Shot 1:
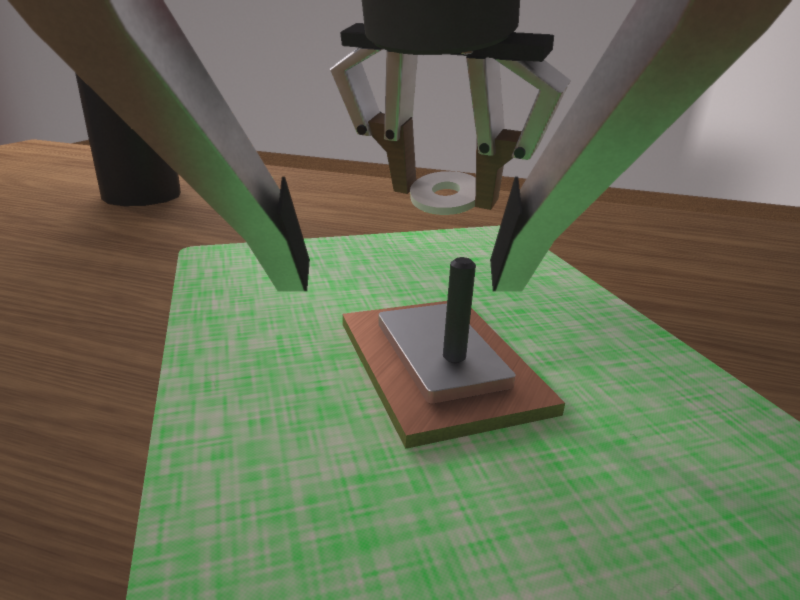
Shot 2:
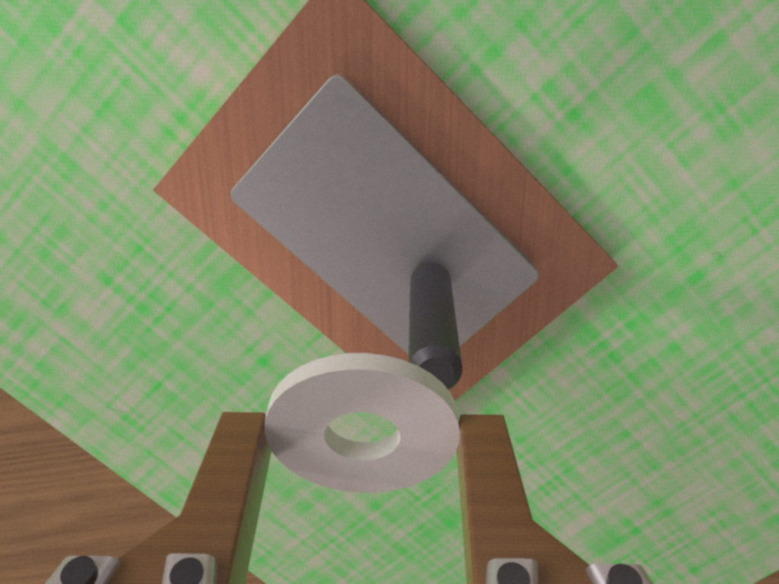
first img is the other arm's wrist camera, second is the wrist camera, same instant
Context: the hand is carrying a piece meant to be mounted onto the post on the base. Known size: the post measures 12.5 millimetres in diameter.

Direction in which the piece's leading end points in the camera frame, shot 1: [0.07, 0.75, 0.65]
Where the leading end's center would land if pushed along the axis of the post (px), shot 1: (442, 250)
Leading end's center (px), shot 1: (446, 195)
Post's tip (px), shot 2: (435, 373)
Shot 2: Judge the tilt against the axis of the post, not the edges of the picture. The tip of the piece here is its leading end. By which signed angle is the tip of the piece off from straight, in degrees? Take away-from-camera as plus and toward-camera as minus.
-16°
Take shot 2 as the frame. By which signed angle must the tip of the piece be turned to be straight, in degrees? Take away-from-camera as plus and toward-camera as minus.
+16°
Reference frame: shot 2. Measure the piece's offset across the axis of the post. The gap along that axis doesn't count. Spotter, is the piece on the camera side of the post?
Yes
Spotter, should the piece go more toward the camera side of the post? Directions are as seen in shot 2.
No
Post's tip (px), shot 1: (463, 260)
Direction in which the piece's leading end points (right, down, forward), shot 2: [0.02, -0.63, 0.77]
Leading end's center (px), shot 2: (363, 419)
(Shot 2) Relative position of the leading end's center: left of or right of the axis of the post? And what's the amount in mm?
Left, 14 mm
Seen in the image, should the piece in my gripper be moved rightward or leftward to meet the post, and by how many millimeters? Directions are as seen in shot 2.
Rightward, 14 mm
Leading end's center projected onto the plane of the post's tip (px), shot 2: (372, 346)
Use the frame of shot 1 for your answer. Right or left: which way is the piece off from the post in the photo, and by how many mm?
Left, 11 mm
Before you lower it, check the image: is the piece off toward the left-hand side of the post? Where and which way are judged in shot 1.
Yes
